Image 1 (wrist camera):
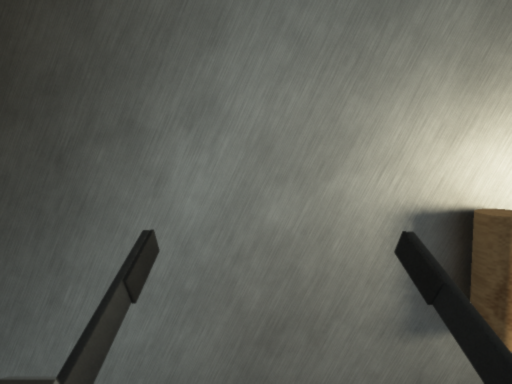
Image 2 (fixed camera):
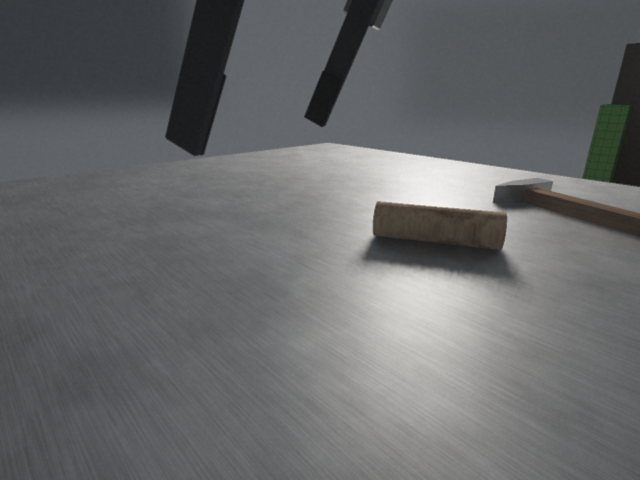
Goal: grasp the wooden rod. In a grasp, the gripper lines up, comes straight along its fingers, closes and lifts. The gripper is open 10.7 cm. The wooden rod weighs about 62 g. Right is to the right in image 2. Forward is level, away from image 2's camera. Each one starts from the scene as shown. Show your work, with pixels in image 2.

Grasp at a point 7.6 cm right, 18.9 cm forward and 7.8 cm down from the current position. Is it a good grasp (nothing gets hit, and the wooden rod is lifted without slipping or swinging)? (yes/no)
Open fingertips: (356, 208) and (385, 182)
Their height above the table: 3.9 cm
Way in: clear.
Between the pads: nothing. They close 0.6 cm to the side of it.
Answer: no

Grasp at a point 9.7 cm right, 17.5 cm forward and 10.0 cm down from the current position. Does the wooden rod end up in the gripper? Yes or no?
Open fingertips: (381, 238) and (405, 206)
Their height above the table: 1.7 cm
Way in: clear.
The fingers overlap it by 2.2 cm from their tips.
Width at the pads: 3.4 cm
Once gripped, the pads press on it about 5° from head-on.
Weight: about 62 g
Center of mass: (436, 224)
The pads can hold that.
Answer: Yes

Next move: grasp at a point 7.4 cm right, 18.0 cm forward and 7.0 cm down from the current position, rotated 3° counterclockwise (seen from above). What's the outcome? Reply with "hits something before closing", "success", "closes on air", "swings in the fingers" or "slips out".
Open fingertips: (359, 203) and (382, 177)
Their height above the table: 4.7 cm
Way in: clear.
Between the pads: nothing. They close 2.4 cm to the side of it.
Answer: closes on air

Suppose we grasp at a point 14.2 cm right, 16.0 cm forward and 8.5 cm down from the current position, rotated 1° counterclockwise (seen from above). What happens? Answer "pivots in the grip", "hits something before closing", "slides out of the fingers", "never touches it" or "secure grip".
Open fingertips: (443, 228) and (451, 195)
Their height above the table: 3.2 cm
Way in: clear.
The fingers overlap it by 0.5 cm from their tips.
They meet a corner or a slope.
That's too steep for friction to hold.
Answer: slides out of the fingers

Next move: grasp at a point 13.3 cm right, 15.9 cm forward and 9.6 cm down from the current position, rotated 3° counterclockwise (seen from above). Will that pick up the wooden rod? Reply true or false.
Open fingertips: (433, 241) and (440, 206)
Their height above the table: 2.1 cm
Way in: clear.
The fingers overlap it by 1.7 cm from their tips.
Width at the pads: 3.3 cm
Once gripped, the pads press on it about 5° from head-on.
Weight: about 62 g
Center of mass: (436, 224)
The pads can hold that.
Answer: true

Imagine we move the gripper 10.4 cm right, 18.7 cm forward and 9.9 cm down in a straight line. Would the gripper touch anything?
Path of the gripper's tip: (267, 131) to (400, 215)
Height above the table: 11.7 cm to 1.8 cm
Nothing is in the way.
Answer: No

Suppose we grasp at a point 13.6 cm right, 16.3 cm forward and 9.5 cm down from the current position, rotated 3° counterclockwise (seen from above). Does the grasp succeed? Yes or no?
Open fingertips: (436, 238) and (442, 204)
Their height above the table: 2.2 cm
Way in: clear.
The fingers overlap it by 1.6 cm from their tips.
Width at the pads: 3.2 cm
Once gripped, the pads press on it about 10° from head-on.
Weight: about 62 g
Center of mass: (436, 224)
The pads can hold that.
Answer: Yes

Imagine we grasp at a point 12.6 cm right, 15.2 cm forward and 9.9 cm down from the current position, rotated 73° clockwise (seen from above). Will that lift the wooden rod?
Open fingertips: (372, 225) and (492, 229)
Their height above the table: 1.8 cm
Way in: a finger hits the wooden rod at (503, 218).
Answer: No
